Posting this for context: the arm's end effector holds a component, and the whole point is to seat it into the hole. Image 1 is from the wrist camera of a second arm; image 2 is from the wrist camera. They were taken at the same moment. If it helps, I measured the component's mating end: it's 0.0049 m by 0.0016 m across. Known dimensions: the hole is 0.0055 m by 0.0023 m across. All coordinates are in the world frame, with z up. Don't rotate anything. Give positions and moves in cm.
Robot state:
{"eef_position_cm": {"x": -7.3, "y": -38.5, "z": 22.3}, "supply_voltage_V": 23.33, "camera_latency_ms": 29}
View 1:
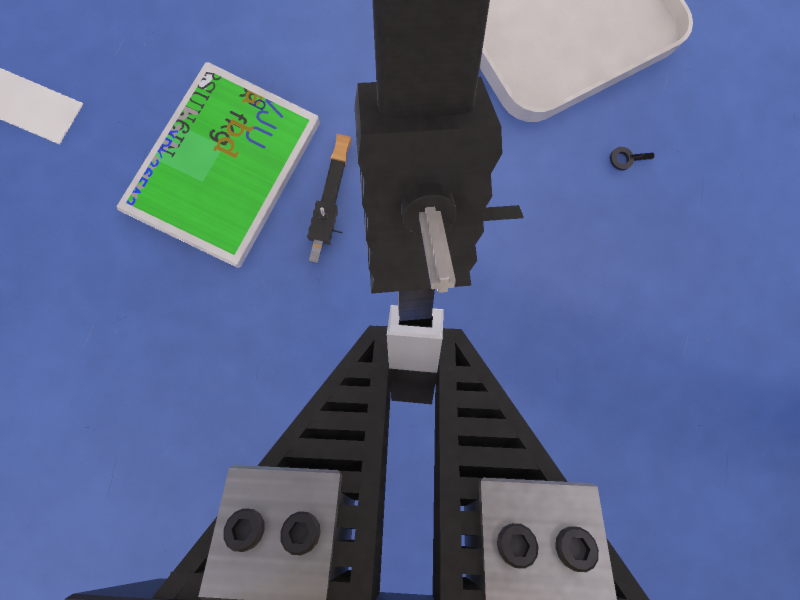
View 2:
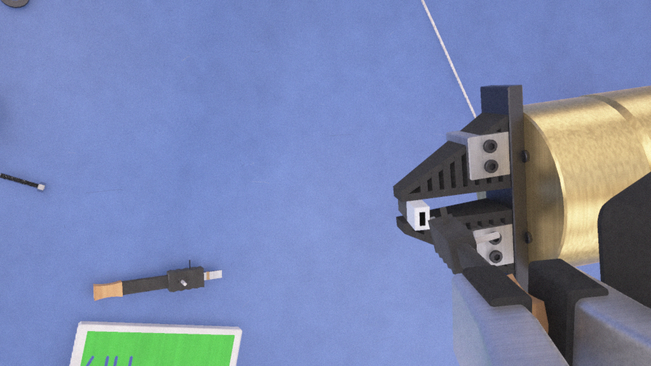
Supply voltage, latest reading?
23.33 V
